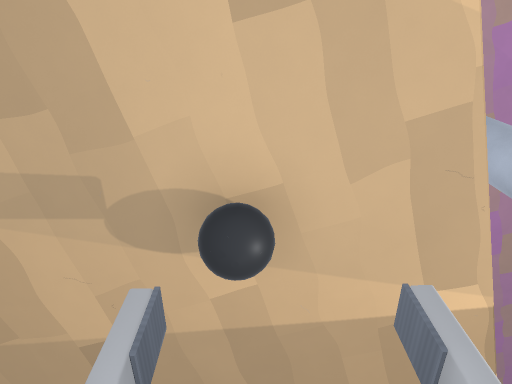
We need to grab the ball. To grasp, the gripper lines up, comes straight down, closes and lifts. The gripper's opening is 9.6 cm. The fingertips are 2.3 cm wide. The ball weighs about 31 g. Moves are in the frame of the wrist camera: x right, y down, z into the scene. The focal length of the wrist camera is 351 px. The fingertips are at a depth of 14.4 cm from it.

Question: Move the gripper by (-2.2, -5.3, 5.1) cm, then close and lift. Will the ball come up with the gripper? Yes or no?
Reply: No

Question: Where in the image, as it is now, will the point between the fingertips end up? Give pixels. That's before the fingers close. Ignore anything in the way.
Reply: (234, 181)

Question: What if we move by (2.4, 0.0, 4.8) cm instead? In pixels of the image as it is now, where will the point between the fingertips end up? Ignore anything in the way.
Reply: (317, 277)

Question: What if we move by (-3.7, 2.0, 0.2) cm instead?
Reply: (190, 351)

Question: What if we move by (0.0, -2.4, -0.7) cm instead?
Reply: (281, 251)

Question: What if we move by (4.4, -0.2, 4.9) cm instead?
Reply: (354, 274)

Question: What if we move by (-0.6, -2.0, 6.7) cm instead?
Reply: (263, 236)

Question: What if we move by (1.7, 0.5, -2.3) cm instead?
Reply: (334, 340)

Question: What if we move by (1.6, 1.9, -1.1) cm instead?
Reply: (325, 366)

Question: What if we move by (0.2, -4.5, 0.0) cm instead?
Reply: (284, 197)
